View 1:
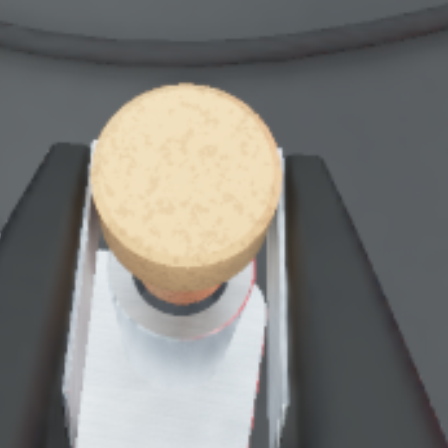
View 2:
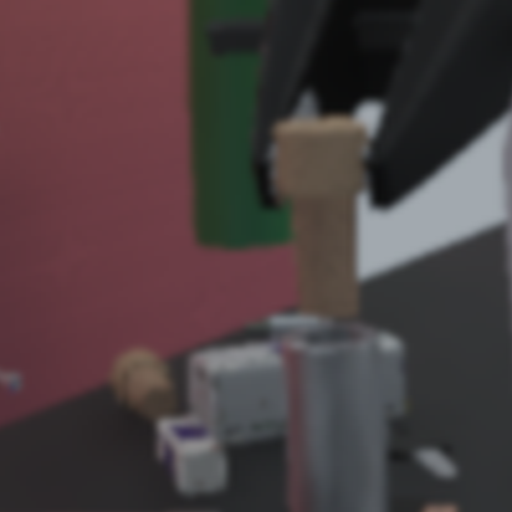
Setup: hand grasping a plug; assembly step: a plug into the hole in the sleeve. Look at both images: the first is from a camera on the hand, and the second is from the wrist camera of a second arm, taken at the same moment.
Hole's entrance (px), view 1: (181, 266)
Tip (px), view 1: (182, 258)
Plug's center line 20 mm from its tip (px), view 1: (183, 224)
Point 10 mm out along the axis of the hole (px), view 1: (182, 251)
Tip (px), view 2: (329, 312)
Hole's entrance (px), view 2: (331, 335)
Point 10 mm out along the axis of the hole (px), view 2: (328, 292)
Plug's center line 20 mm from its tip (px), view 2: (325, 225)
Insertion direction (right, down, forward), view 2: [0.06, 1.00, 0.08]
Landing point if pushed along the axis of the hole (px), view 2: (330, 335)
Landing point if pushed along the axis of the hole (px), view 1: (181, 266)

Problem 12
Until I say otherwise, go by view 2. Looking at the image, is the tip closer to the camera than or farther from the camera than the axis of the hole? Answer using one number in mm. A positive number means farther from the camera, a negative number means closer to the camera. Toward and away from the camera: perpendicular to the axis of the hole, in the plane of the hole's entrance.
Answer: 0.0

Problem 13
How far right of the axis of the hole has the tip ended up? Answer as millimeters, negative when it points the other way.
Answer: -0.1
